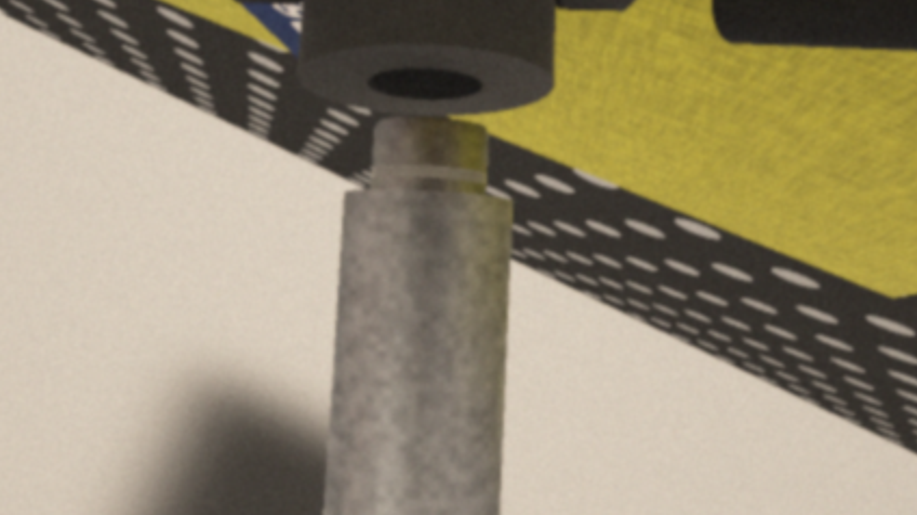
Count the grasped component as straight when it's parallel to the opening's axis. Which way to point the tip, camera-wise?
Away from the camera.
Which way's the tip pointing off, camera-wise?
Toward the camera.
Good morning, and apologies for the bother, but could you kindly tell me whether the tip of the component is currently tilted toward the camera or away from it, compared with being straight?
Toward
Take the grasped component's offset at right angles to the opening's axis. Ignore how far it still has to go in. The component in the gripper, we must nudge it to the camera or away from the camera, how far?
Away from the camera, 5.0 mm.
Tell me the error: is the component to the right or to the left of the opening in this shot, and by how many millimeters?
To the right, 0.8 millimeters
